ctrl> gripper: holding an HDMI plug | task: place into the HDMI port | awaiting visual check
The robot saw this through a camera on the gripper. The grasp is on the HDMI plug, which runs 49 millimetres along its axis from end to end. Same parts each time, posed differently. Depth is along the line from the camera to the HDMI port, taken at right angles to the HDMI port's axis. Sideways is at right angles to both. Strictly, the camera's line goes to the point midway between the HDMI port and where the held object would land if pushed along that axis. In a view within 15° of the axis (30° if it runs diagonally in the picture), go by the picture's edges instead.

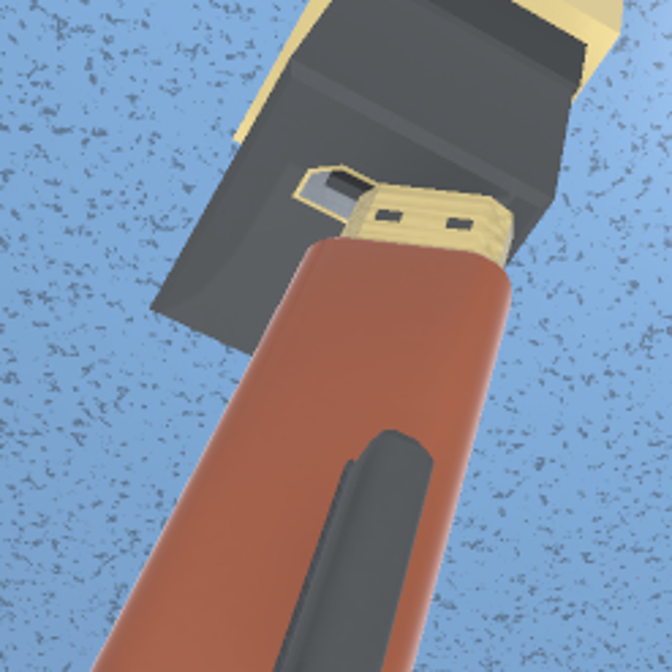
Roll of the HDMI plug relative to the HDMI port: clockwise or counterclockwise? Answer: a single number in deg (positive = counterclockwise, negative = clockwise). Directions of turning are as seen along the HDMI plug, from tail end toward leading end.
28
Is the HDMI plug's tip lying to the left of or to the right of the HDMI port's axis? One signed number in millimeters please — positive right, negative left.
4.8
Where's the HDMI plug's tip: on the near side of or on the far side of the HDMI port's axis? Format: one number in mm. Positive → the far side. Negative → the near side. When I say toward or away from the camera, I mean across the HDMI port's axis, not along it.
-4.9
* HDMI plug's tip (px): [437, 207]

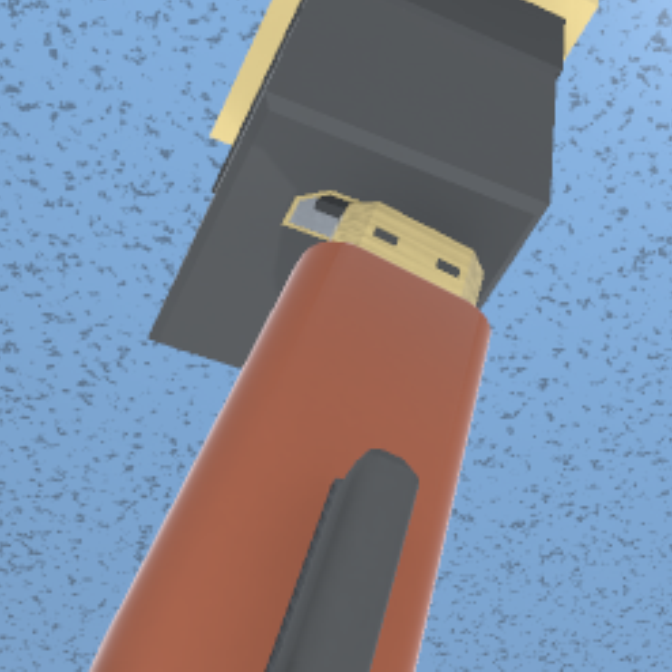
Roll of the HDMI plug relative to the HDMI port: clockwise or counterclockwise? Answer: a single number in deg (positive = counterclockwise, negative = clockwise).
-3
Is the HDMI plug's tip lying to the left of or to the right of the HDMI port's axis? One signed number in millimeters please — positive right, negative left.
4.0
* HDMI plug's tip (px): [415, 241]

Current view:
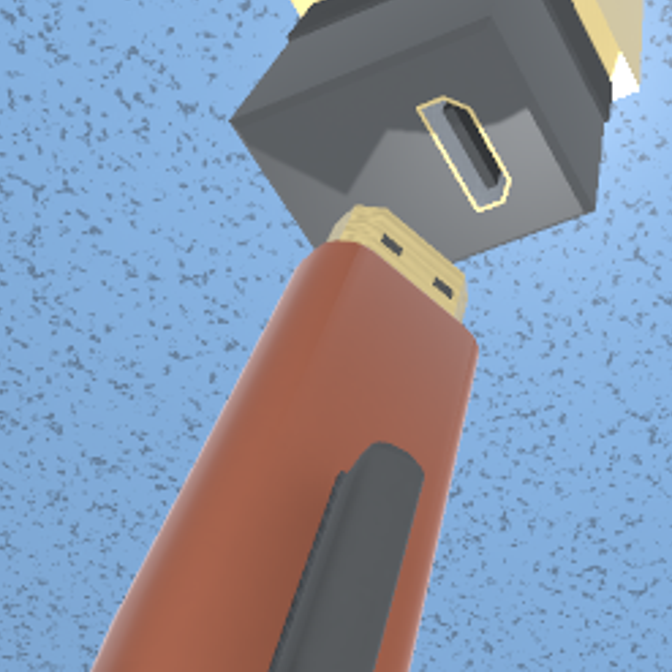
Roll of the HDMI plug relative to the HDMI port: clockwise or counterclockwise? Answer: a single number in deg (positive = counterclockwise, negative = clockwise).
19
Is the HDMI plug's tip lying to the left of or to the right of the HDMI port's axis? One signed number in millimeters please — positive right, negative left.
-2.3
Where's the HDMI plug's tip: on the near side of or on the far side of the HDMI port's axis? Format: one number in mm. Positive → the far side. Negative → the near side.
-2.3
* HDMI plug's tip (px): [410, 254]

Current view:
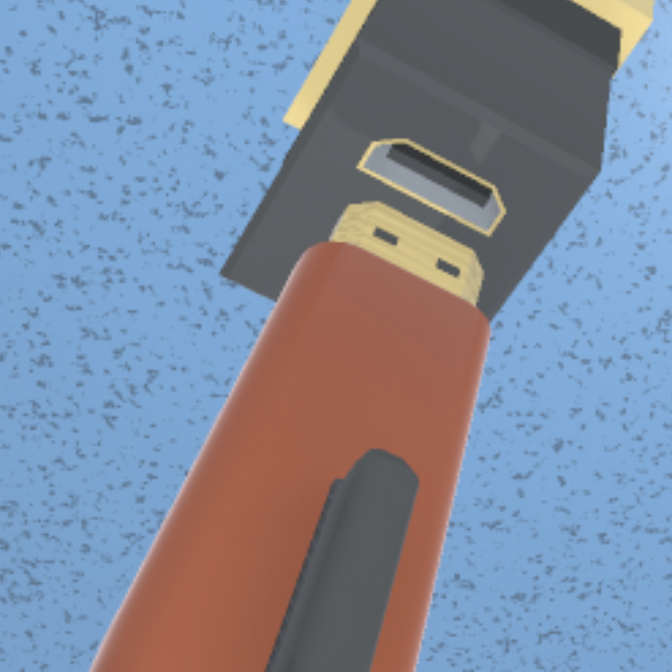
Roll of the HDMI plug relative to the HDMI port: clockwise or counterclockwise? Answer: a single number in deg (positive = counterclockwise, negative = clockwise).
0
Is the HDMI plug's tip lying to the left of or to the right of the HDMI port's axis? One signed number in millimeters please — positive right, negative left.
0.0
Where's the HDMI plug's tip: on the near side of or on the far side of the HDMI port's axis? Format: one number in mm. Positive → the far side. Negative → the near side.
0.0
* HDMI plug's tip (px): [415, 241]

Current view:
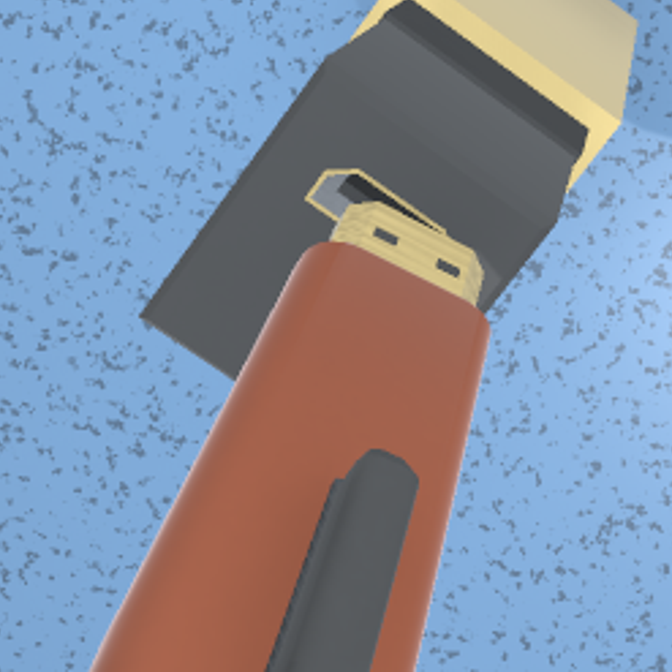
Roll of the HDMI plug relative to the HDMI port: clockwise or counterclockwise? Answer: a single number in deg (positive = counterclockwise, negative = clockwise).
4
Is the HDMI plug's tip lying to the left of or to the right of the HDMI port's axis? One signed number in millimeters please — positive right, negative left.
4.1
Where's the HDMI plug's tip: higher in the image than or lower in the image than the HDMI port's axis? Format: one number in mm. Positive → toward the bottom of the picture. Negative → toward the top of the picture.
0.0
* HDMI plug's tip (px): [415, 241]

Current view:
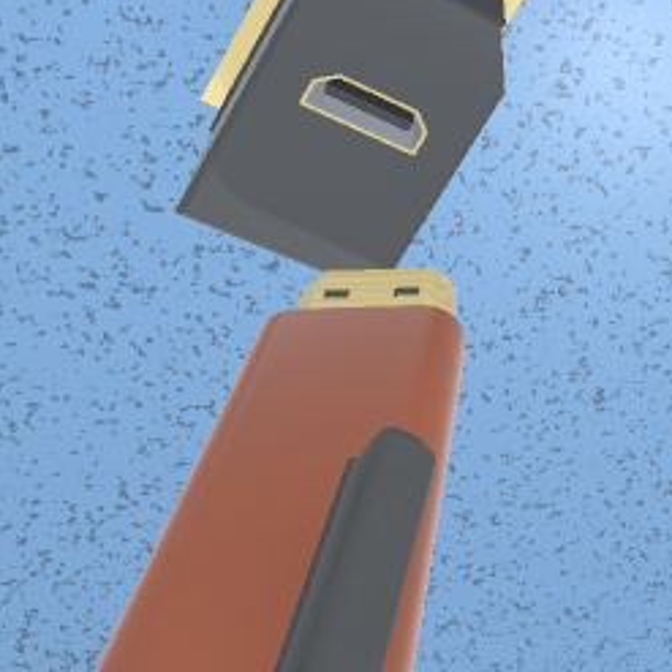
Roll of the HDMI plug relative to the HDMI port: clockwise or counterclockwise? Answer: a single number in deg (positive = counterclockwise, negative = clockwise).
32
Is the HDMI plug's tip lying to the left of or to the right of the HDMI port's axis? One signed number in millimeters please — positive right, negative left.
4.3
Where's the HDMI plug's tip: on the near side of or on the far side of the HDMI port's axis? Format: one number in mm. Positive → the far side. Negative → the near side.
1.5
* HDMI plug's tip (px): [381, 289]

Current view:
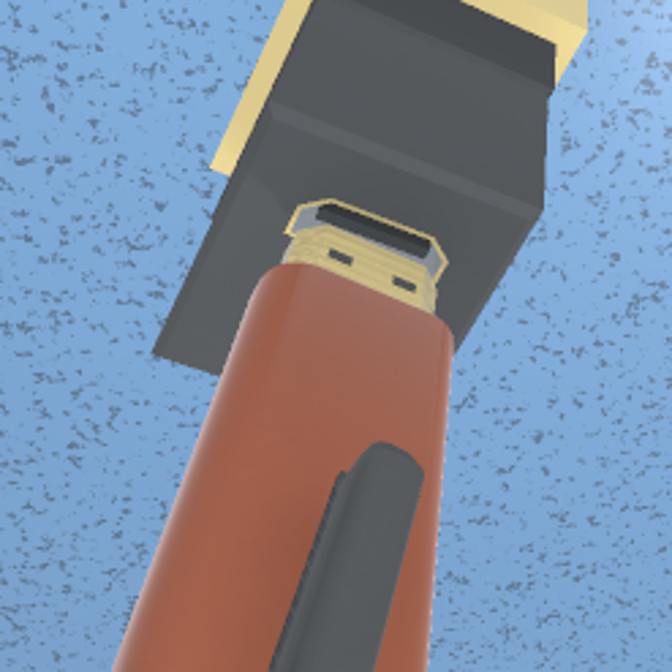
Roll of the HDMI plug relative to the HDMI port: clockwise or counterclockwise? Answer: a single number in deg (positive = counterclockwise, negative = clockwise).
-4
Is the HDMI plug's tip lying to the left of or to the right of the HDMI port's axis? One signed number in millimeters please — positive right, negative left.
0.1
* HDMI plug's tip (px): [366, 262]

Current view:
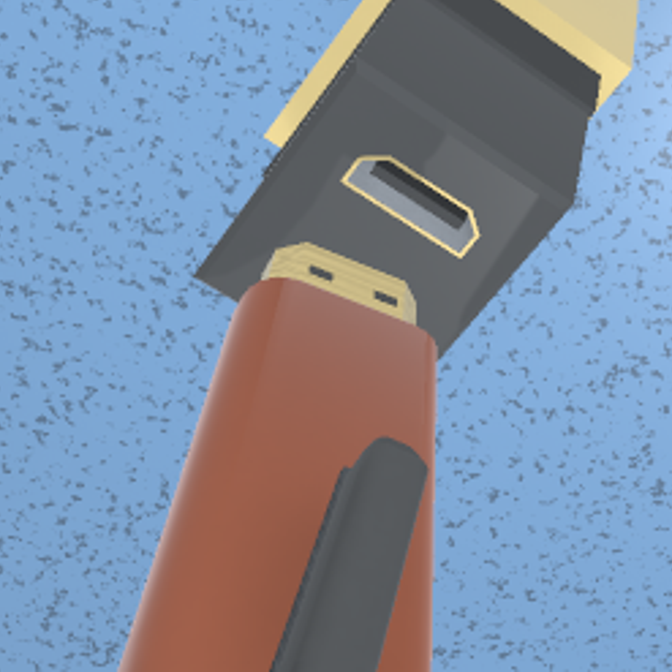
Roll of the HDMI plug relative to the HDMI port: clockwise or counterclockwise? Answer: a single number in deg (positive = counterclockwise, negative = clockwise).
6
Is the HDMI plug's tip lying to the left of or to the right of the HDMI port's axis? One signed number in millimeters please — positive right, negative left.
-3.0
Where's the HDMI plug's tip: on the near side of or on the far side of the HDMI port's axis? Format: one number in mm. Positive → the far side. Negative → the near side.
1.7
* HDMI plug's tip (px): [346, 280]
